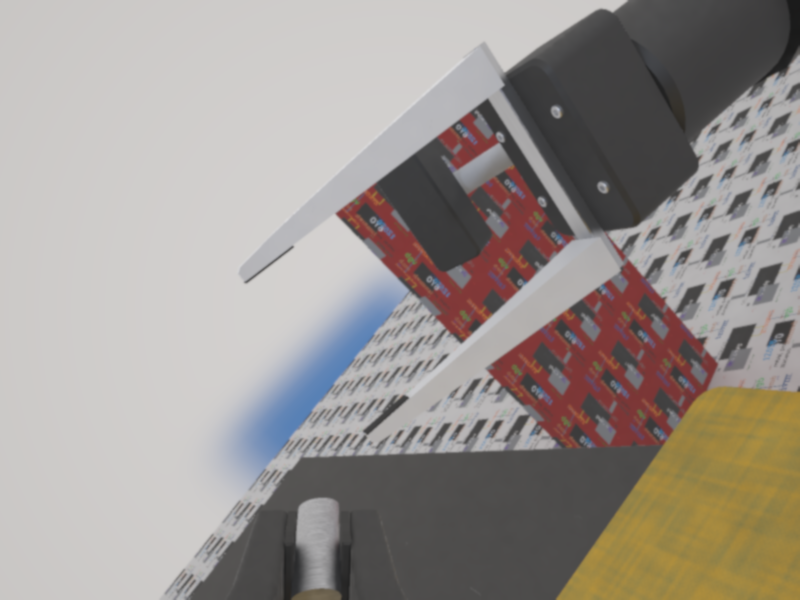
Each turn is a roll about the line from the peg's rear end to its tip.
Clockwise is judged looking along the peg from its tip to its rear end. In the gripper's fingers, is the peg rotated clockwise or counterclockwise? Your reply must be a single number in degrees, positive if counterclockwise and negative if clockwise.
-7
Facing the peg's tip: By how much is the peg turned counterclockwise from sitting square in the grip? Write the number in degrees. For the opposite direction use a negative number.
-7
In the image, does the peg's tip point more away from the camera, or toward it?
away
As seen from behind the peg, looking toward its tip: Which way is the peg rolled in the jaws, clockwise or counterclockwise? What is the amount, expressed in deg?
counterclockwise, 7°
